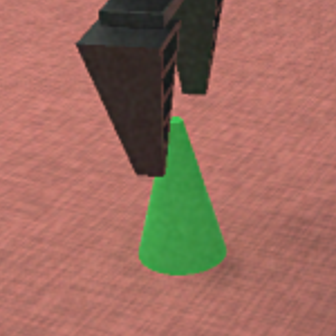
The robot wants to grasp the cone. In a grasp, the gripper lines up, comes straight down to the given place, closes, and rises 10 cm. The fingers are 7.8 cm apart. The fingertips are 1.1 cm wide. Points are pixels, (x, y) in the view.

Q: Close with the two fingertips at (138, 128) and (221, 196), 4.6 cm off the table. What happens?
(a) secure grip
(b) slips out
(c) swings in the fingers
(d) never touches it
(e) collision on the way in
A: a
